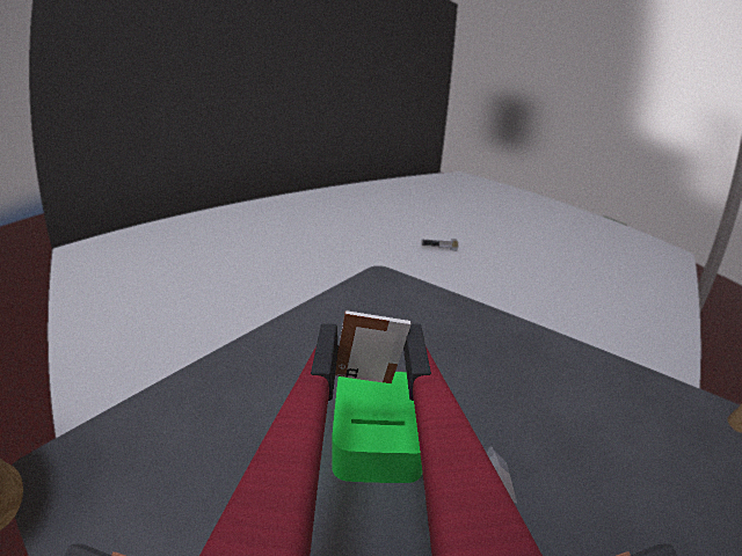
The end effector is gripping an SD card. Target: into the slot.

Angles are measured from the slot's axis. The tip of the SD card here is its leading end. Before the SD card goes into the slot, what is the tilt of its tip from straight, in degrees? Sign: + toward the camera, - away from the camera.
-2°

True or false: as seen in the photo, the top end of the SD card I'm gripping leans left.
False

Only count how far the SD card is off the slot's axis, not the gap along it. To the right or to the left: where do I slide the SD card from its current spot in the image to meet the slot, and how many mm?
To the right, 8.8 mm

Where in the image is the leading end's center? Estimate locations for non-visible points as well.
(362, 378)

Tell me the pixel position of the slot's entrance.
(378, 421)

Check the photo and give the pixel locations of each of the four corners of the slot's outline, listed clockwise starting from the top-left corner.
(351, 418), (404, 420), (405, 424), (351, 422)

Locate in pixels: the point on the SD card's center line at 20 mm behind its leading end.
(372, 342)

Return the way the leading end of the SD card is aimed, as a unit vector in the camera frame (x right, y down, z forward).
[-0.19, 0.85, 0.50]

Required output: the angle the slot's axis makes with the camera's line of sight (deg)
40

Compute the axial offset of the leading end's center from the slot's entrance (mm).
27.1

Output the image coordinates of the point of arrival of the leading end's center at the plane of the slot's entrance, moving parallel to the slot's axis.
(359, 420)
